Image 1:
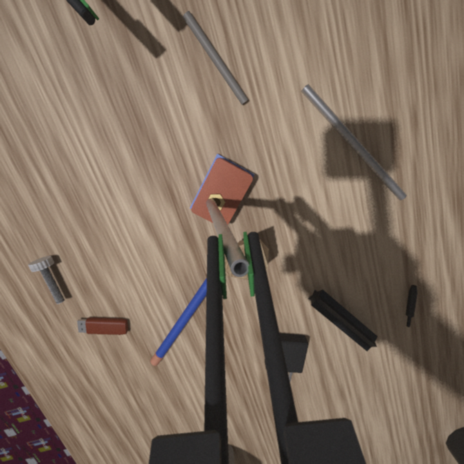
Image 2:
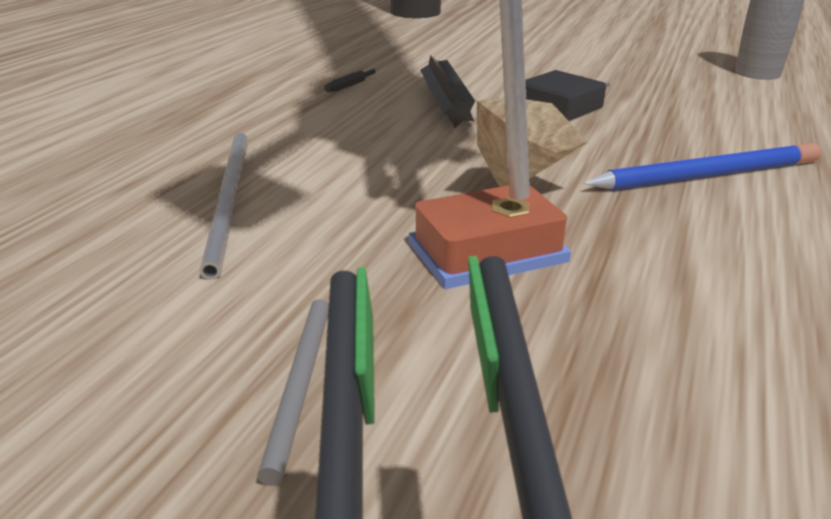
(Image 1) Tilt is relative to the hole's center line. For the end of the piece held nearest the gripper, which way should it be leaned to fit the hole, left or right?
left
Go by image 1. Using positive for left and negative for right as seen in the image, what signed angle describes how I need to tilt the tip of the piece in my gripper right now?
-8°
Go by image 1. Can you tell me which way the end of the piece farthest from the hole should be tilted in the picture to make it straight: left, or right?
Left
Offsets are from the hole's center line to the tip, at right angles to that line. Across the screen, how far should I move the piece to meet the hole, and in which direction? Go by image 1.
4.0 mm to the right
